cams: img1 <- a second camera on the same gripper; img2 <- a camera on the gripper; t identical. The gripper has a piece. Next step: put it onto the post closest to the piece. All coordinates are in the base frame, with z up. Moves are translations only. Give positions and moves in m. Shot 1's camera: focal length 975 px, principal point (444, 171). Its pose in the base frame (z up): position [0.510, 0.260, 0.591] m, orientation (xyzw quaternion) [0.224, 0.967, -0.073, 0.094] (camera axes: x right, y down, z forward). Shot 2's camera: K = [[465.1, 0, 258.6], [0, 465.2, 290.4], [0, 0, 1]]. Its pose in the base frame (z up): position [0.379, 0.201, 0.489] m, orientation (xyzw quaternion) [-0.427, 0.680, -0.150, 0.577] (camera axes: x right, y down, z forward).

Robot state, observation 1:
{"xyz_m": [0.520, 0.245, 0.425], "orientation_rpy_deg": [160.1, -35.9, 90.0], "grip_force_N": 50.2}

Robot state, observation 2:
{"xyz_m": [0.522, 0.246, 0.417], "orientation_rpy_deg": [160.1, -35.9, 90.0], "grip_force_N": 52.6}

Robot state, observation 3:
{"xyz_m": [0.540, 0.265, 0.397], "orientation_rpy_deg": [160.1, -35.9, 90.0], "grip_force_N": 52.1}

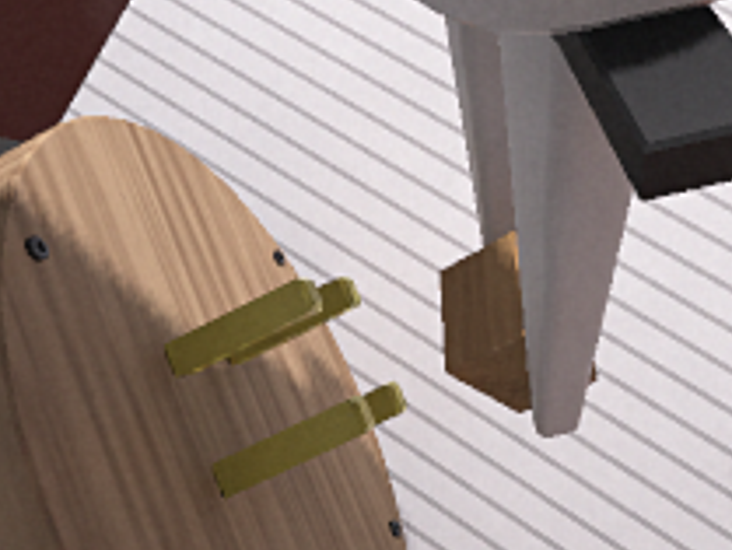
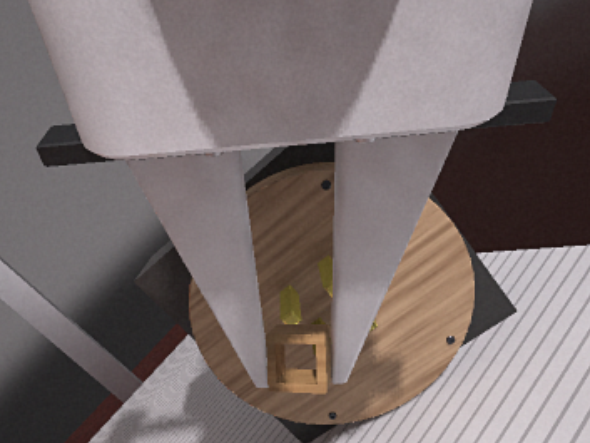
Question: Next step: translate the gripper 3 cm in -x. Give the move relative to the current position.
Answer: [-0.030, 0.000, 0.000]

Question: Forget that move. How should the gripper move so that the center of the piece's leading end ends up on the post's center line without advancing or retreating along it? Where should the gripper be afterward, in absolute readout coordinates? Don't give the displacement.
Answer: [0.540, 0.268, 0.400]
